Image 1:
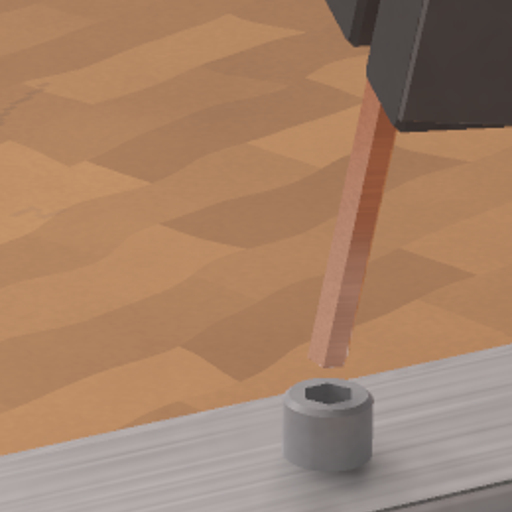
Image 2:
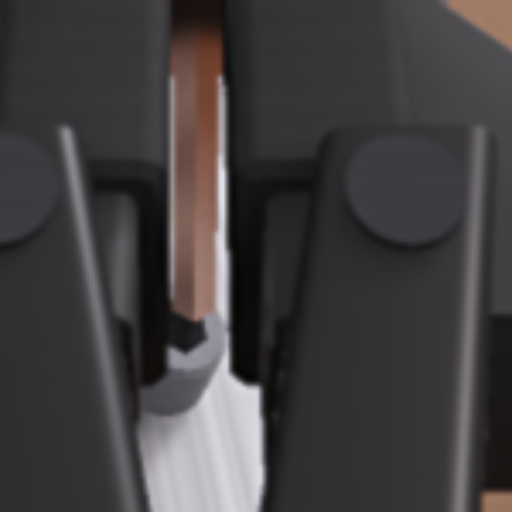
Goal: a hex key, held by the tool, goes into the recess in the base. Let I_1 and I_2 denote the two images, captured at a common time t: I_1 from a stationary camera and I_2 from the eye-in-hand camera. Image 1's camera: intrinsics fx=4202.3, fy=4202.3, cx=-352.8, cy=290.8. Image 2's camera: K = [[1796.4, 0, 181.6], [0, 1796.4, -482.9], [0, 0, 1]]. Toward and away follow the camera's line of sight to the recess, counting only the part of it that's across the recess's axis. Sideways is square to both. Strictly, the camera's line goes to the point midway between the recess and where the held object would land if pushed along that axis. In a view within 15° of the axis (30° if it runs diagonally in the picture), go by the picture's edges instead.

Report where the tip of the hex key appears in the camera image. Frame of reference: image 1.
[327, 357]
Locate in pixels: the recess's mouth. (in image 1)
[328, 393]
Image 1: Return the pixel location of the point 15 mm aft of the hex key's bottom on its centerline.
[363, 190]
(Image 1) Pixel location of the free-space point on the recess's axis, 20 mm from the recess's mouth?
[334, 133]
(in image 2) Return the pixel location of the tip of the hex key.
[194, 299]
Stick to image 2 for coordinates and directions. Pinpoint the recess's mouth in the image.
[180, 326]
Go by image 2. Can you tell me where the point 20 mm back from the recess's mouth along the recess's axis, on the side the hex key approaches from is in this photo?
[277, 129]
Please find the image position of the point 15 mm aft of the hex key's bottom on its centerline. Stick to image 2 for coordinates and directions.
[195, 159]
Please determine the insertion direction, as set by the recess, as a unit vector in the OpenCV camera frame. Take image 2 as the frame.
[-0.28, 0.80, 0.54]
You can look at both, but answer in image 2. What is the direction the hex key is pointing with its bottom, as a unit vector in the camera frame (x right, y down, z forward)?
[0.00, 0.79, 0.61]
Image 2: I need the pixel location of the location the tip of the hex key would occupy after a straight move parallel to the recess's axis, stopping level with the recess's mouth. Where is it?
[181, 324]
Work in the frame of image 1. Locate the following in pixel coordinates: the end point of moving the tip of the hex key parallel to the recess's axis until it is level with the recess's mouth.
[326, 393]
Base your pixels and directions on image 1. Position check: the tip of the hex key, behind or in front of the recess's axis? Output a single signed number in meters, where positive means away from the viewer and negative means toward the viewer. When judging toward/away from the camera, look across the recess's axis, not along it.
0.0001
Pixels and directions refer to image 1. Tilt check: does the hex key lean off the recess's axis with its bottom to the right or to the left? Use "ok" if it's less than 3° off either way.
left
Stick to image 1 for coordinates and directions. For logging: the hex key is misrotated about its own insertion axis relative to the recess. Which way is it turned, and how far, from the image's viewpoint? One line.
clockwise 12 degrees
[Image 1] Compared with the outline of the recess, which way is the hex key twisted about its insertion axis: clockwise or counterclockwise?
It's twisted clockwise.
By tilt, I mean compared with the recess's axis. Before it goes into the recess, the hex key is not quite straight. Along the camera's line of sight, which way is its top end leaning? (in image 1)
Toward the camera
